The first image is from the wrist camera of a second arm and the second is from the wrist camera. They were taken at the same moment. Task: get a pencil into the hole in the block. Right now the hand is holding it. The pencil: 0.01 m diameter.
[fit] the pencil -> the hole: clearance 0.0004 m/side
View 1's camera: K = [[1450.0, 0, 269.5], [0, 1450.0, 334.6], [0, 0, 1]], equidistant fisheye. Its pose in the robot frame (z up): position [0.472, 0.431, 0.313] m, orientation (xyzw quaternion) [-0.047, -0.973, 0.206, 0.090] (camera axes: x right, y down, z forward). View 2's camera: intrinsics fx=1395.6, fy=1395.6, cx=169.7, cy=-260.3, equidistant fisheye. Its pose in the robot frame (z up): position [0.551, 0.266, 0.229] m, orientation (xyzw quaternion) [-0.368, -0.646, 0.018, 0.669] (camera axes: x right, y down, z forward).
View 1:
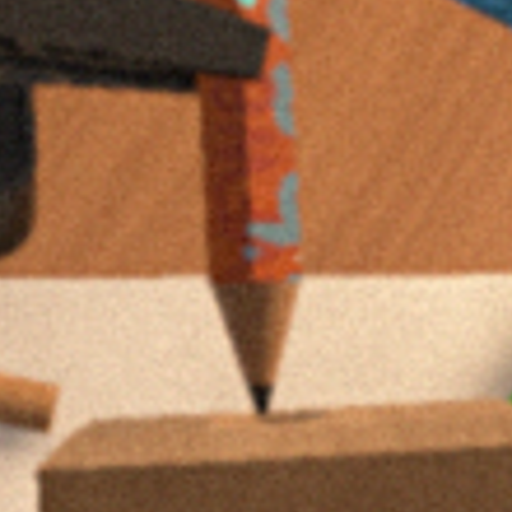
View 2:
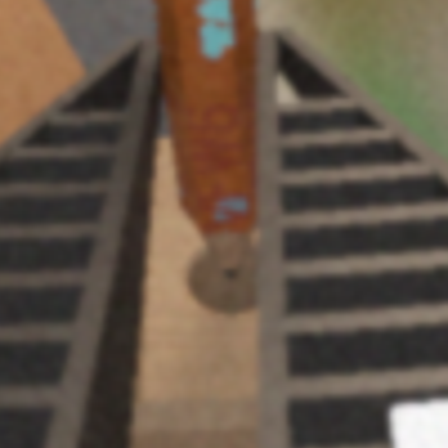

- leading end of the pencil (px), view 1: [262, 416]
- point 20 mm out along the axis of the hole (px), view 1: [254, 204]
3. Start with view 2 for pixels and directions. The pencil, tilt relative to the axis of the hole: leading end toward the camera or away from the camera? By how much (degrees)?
0 degrees
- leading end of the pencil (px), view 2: [232, 276]
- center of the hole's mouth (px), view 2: [233, 275]
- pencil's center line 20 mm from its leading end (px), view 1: [251, 202]
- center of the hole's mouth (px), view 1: [265, 417]
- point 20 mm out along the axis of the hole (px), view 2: [220, 155]
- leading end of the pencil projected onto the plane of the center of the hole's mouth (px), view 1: [262, 417]
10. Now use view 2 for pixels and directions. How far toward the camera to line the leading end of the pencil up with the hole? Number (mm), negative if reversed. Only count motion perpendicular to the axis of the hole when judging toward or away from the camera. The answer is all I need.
-0.3
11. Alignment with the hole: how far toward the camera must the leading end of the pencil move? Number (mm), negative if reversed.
-0.3
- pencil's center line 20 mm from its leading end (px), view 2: [220, 156]
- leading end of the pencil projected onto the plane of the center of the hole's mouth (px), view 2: [232, 277]
